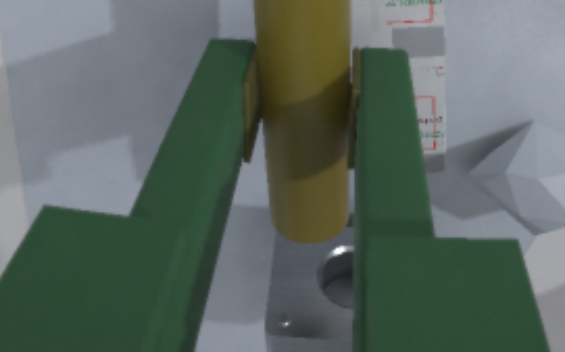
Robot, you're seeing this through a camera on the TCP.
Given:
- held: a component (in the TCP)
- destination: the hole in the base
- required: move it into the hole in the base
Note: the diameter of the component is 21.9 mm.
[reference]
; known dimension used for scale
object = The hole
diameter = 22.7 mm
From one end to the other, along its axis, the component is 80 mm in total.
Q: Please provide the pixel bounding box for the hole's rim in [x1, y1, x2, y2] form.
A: [320, 248, 391, 306]
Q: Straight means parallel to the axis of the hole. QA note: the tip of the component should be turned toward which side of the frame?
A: Left
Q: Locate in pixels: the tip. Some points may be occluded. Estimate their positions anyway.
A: (309, 214)
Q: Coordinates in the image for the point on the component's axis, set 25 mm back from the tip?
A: (307, 149)
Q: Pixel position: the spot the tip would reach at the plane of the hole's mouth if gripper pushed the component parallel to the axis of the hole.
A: (308, 283)
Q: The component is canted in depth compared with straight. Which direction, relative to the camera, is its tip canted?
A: Toward the camera
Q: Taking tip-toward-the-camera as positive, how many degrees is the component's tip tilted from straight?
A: 4 degrees
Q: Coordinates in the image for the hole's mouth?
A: (356, 276)
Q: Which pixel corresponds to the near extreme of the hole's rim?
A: (355, 306)
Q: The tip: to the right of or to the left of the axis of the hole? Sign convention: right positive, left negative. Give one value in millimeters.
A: -14.8
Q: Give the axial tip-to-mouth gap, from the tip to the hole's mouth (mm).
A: 36.3
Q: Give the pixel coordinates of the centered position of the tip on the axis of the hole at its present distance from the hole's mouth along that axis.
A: (363, 207)
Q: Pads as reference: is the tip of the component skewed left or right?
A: Right
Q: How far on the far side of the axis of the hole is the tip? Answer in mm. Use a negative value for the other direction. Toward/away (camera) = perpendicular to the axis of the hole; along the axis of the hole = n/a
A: -3.8
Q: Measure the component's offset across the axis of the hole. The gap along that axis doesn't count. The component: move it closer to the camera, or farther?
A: Farther
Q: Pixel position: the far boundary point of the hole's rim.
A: (357, 248)
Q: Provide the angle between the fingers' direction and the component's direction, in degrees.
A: 79
